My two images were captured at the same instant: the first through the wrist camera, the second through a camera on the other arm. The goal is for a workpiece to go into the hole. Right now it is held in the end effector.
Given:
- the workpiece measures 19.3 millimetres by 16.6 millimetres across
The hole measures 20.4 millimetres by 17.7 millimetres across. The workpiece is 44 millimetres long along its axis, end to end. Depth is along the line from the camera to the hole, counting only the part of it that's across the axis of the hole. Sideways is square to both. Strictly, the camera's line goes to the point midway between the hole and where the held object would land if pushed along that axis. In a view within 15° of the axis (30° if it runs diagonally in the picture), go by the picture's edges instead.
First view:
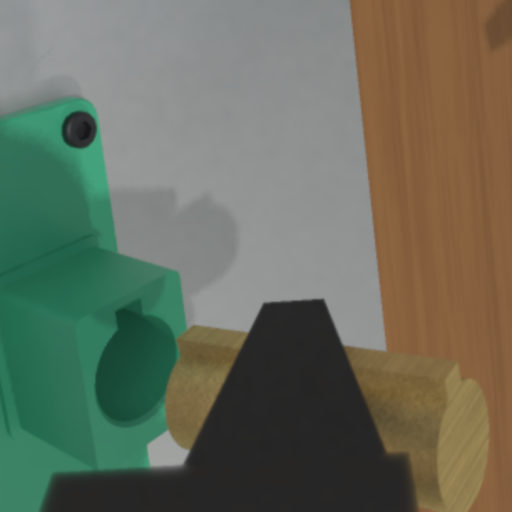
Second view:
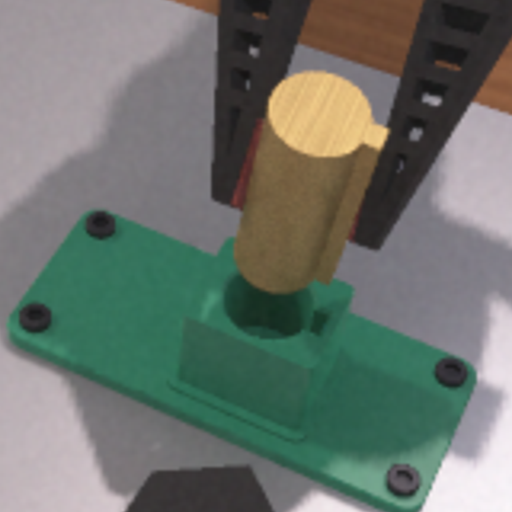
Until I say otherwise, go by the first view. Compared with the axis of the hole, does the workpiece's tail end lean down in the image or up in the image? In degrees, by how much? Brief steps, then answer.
Tip at (200, 394)
30 mm back along its center line: (369, 427)
If it were straight, that would be at (357, 460)
The difference has a component of 35.0 px up in the image
At about 7.75 px/mm, that's 35.0 / 7.75 = 4.5 mm
Its tail end leans asin(4.5 / 30) = 9° that way, so its tip points down in the image
Answer: up, 9°

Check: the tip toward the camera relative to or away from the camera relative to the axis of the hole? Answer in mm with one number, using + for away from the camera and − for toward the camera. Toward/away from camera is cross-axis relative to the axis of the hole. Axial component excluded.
0.0

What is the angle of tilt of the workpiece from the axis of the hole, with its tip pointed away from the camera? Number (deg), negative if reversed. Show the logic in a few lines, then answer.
If it were straight, the workpiece would be seen about 50° from end-on
It's seen about 52° from end-on
Its tail end leans 52 - 50 = 2° away from the camera, so its tip points toward the camera
Answer: -2

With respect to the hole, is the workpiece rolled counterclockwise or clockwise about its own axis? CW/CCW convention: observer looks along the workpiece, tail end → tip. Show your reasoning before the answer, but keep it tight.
Across its tip, its midline runs from (186, 339) to (214, 447)
Matched to the hole, that would run from (189, 337) to (211, 449)
So it's rolled about 3° counterclockwise
Answer: counterclockwise
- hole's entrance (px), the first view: (140, 369)
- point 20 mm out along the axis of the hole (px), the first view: (227, 405)
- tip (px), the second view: (278, 253)
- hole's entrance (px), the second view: (269, 300)
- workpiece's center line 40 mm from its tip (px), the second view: (315, 127)
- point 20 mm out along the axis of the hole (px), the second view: (281, 233)
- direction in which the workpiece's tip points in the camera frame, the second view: [-0.09, 0.50, 0.86]
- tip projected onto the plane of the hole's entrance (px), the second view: (269, 300)
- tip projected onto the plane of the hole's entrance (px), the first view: (140, 369)
